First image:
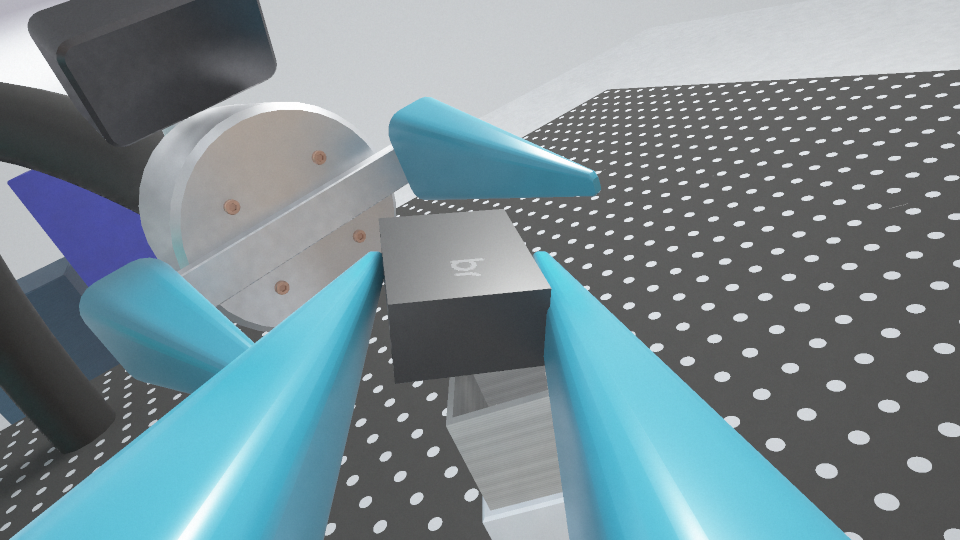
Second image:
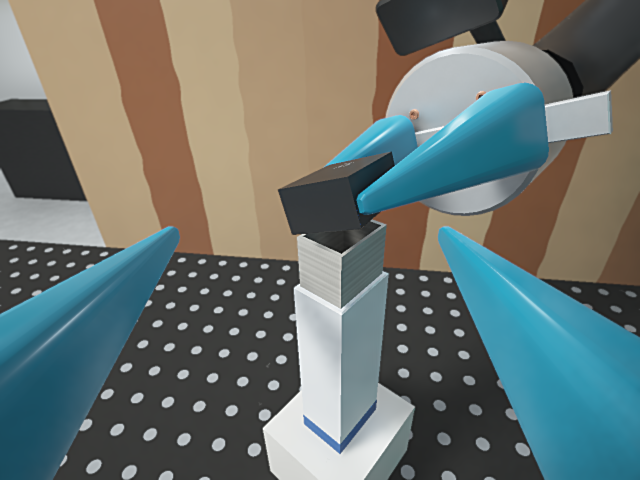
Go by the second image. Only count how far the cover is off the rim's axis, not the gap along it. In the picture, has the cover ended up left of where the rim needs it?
No

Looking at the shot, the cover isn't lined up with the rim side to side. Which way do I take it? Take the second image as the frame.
Left

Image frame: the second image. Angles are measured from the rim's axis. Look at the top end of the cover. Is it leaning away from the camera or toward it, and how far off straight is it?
Away from the camera, 14 degrees

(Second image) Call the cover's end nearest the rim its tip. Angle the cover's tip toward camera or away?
away

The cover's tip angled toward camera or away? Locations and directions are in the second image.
toward

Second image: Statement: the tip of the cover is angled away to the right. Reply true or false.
true

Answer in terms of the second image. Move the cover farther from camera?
Yes
